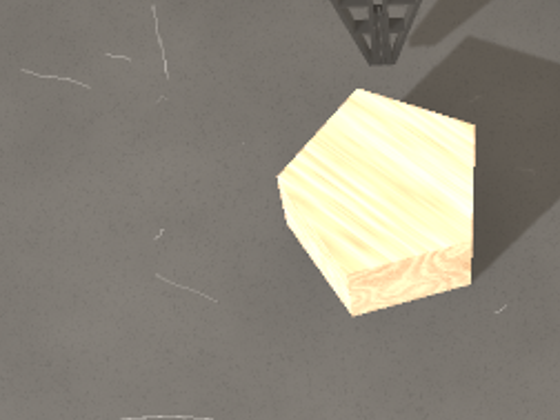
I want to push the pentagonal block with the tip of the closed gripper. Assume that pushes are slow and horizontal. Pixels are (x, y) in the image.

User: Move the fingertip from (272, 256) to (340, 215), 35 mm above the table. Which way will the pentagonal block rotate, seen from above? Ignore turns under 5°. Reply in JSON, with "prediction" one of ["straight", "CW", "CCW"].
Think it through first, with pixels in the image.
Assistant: In the image, it goes mostly right.
The center of mass is at (387, 203). Projected to the push's height, it's at (386, 189).
The push's line passes through the center of mass.
Pushing right, through the center of mass, slides it with almost no turn.
Answer: {"prediction": "straight"}
